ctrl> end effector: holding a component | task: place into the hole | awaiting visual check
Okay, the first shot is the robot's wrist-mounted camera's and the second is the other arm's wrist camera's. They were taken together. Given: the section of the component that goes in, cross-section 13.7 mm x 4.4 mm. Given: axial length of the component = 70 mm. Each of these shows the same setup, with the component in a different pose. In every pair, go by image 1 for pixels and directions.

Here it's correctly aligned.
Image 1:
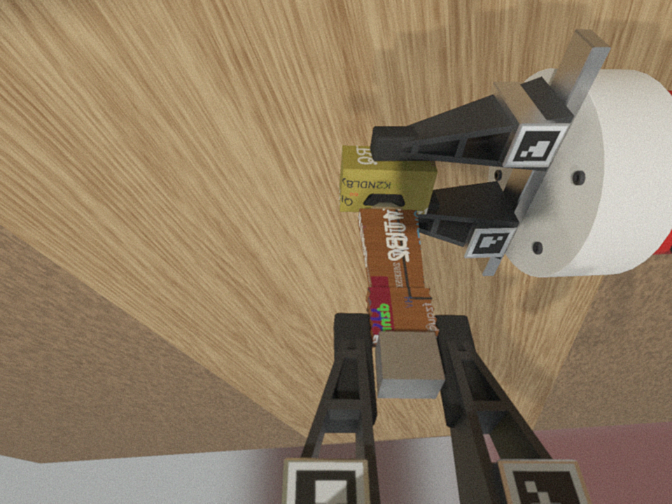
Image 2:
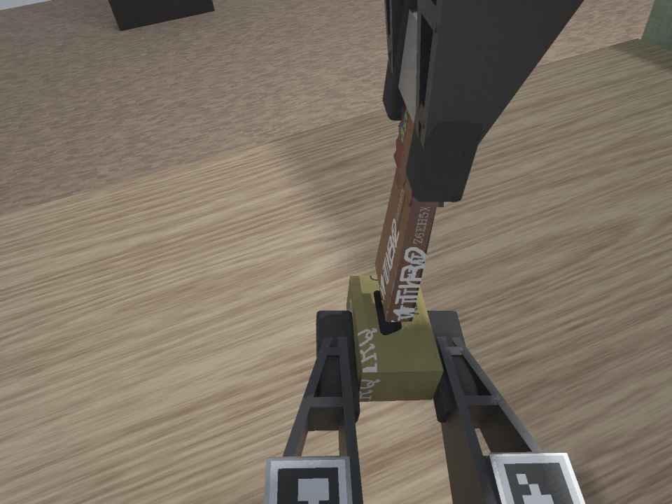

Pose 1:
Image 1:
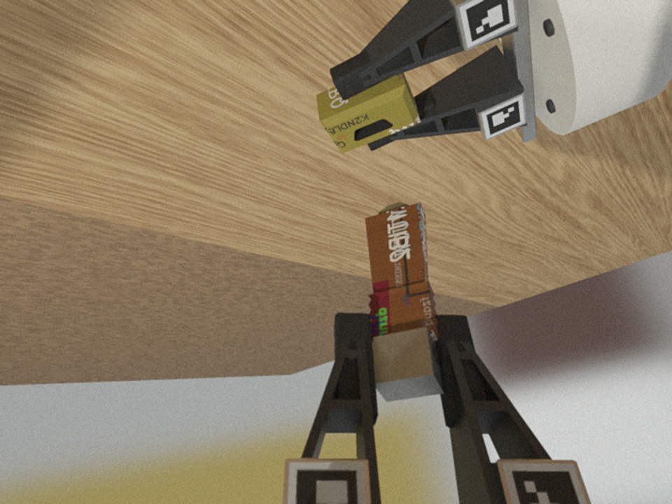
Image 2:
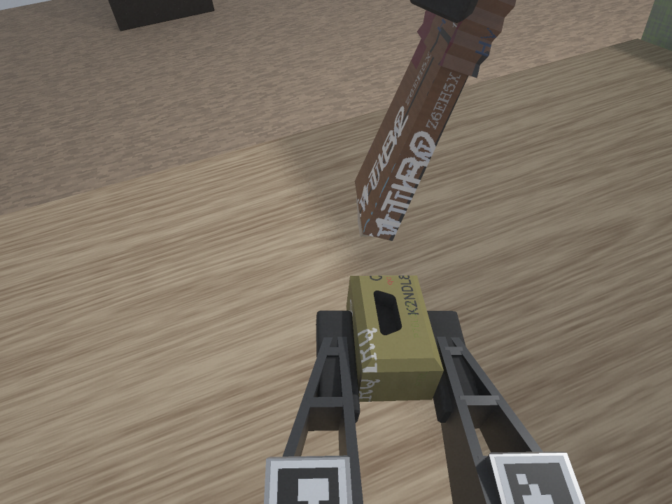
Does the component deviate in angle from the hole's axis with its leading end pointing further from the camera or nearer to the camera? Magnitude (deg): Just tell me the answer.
further, 14°

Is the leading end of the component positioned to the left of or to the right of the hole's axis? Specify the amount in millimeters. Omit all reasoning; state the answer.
right, 2.1 mm

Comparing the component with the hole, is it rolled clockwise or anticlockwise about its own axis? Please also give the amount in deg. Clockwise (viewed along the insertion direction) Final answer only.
clockwise, 2°

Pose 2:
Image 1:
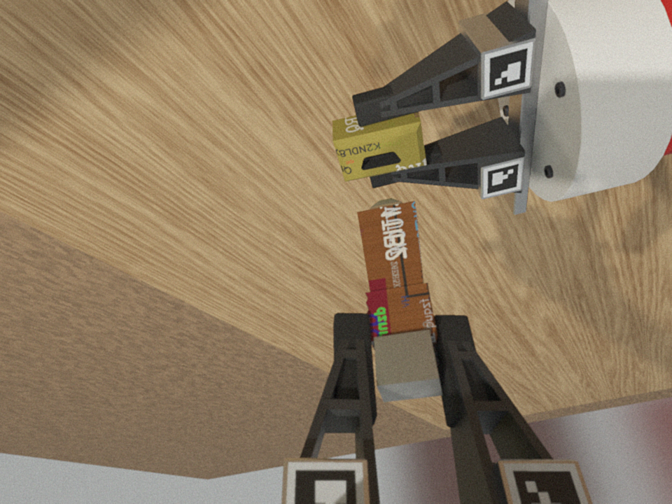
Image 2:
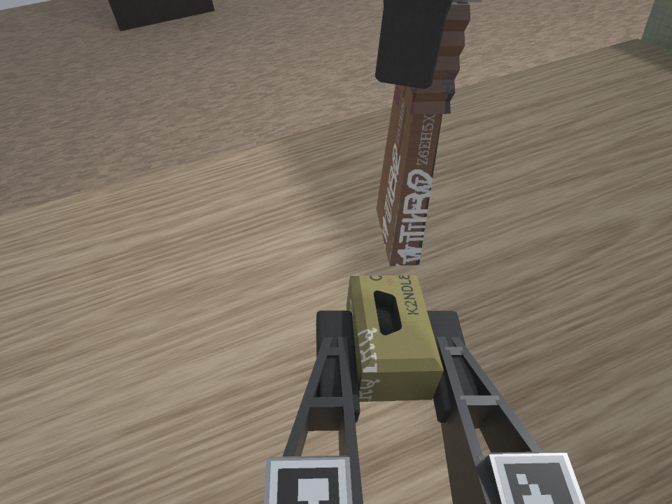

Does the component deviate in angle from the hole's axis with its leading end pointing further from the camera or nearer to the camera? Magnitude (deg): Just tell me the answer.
nearer, 2°

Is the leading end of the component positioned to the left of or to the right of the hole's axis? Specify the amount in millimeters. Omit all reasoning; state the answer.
0.0 mm

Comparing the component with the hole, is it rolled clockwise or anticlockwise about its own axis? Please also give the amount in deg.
0°
